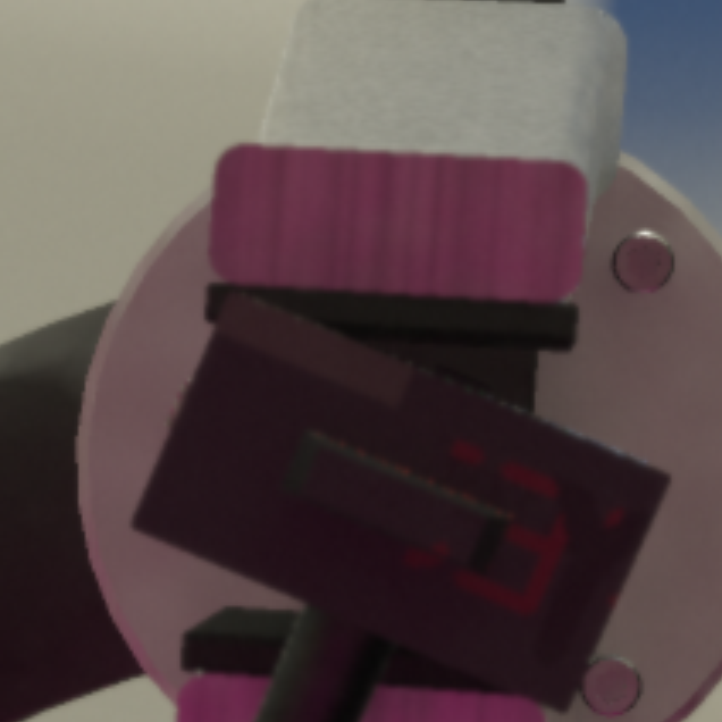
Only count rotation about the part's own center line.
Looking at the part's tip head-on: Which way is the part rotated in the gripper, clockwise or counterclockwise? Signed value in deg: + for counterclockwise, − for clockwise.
-19
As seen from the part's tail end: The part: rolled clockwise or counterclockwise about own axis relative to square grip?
Counterclockwise
